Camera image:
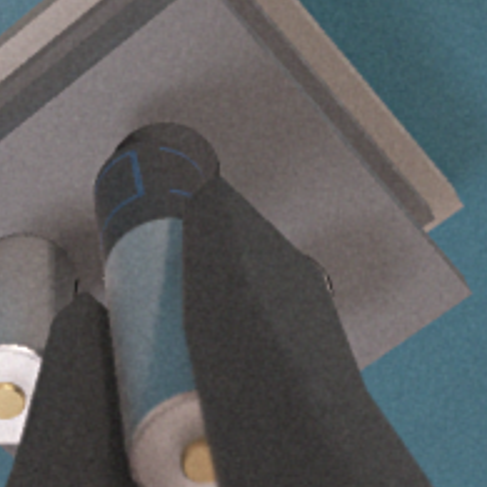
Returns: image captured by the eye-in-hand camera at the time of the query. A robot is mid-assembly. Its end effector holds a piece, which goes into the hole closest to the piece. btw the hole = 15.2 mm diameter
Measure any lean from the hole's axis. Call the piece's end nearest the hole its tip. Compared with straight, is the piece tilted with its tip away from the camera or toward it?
It's tilted with its tip toward the camera.
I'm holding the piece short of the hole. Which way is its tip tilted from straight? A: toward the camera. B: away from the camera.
A
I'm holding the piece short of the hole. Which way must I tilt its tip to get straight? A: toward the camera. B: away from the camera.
B
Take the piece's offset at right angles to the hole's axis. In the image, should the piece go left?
No
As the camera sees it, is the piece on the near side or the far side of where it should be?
the near side
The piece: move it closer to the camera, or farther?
Farther
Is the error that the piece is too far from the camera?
No
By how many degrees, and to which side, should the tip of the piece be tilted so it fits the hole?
5° to the right
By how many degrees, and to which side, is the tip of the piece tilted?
5° to the left
